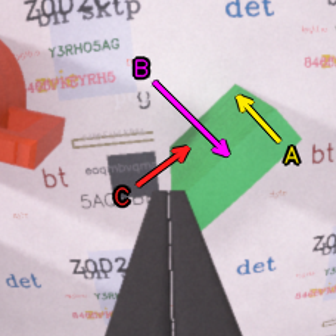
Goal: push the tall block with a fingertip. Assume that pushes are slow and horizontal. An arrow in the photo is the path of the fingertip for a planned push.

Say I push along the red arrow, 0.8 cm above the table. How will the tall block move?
It slides along with almost no turn.
